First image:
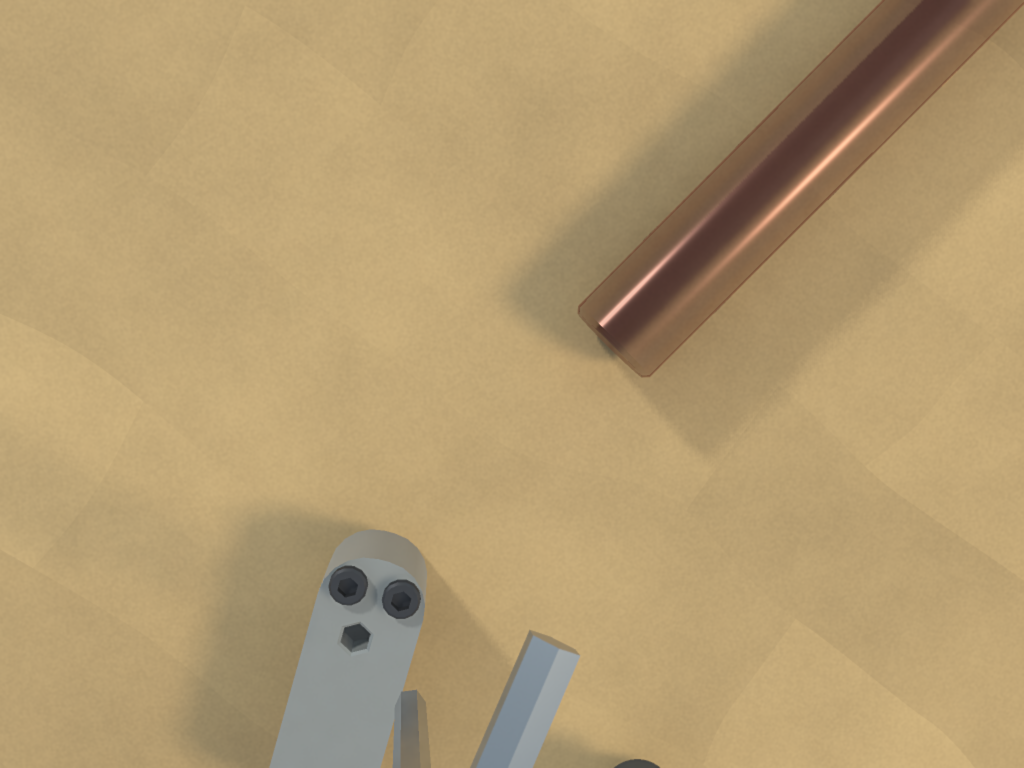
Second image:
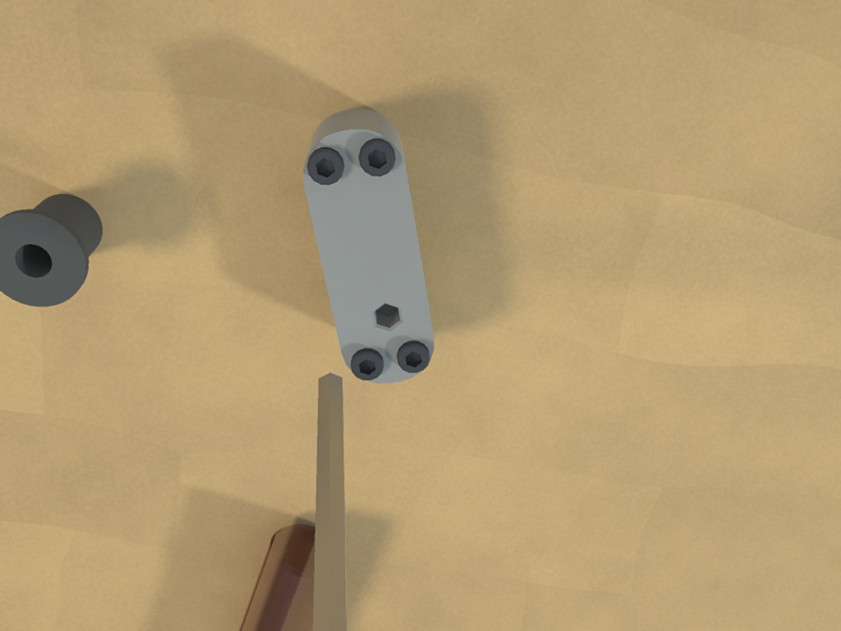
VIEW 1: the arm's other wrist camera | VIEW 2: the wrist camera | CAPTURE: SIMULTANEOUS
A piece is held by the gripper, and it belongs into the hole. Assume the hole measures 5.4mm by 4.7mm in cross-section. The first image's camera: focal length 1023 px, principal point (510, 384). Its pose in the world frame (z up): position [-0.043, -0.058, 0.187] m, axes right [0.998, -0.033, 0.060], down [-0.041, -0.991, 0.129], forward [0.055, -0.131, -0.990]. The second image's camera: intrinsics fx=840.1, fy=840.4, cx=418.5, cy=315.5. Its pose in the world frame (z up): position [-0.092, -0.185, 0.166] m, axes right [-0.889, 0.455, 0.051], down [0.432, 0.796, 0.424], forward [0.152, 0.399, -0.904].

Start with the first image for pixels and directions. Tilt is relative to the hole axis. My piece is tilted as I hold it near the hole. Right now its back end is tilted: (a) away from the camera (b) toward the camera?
b

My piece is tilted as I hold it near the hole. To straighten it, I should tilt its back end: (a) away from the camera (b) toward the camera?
a

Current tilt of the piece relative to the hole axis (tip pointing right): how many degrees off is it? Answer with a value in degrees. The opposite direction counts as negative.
-1

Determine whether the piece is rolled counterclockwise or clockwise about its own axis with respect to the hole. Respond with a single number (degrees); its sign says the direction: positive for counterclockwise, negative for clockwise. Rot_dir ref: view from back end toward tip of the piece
-9

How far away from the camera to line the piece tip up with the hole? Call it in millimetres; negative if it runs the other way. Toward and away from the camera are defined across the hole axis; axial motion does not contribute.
-0.5
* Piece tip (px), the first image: (410, 703)
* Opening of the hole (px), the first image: (355, 639)
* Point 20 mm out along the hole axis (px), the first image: (343, 688)
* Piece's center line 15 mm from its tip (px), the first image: (410, 732)
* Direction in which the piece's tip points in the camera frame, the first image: [-0.10, 0.05, 0.99]
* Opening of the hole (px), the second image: (387, 316)
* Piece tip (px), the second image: (330, 382)
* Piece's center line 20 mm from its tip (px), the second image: (330, 465)
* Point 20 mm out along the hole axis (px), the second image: (389, 366)
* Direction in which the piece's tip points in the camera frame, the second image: [-0.08, -0.58, 0.81]
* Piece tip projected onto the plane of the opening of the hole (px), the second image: (335, 328)
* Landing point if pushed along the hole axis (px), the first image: (414, 650)

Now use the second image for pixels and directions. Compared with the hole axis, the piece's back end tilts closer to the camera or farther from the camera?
Farther

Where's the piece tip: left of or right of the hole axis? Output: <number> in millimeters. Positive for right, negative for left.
-10.0

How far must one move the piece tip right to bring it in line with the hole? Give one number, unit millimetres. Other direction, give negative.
+10.0

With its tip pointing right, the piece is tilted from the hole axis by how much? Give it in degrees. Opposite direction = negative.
-2

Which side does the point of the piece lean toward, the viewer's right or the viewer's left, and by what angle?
The viewer's left, 2°
